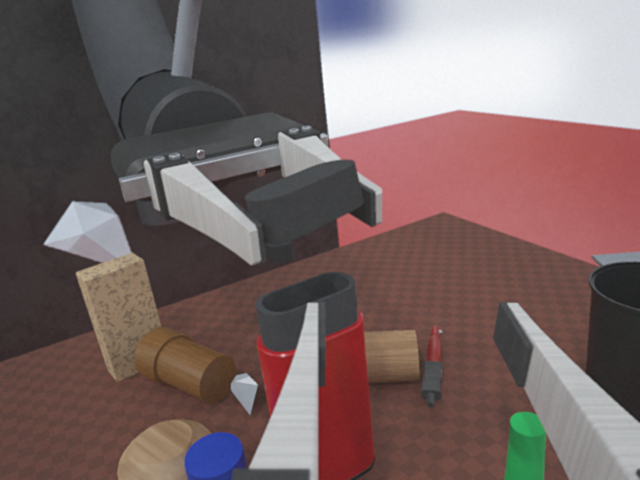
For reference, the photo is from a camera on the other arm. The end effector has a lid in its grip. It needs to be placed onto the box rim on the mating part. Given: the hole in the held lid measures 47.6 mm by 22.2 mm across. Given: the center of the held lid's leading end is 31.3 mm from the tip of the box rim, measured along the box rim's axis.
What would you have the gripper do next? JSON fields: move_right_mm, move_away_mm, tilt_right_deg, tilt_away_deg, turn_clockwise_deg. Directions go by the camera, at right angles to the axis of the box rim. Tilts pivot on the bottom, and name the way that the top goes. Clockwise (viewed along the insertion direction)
{"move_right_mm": -6.3, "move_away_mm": -6.4, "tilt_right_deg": 8, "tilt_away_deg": -3, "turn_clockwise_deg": 9}
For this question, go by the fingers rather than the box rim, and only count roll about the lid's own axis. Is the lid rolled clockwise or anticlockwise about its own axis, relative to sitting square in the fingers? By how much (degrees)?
anticlockwise, 8°
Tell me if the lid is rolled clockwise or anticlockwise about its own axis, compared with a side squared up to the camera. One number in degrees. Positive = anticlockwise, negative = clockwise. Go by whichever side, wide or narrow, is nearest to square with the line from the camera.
32
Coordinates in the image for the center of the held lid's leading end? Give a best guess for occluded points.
[312, 219]
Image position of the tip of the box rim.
[306, 291]
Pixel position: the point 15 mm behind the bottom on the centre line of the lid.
[303, 186]
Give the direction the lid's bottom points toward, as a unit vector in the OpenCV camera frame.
[0.24, 0.91, 0.34]
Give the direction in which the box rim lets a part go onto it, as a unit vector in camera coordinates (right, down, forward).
[0.10, 0.91, 0.39]
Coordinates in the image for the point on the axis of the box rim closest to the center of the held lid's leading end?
[297, 226]
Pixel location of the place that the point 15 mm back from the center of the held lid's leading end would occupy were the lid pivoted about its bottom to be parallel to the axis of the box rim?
[308, 185]
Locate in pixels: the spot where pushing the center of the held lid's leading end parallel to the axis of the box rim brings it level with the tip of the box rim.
[319, 283]
